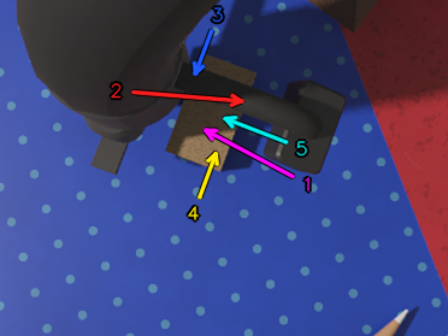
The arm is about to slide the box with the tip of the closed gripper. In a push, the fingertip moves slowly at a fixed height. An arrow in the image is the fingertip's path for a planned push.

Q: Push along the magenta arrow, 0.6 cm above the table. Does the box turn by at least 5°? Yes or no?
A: Yes
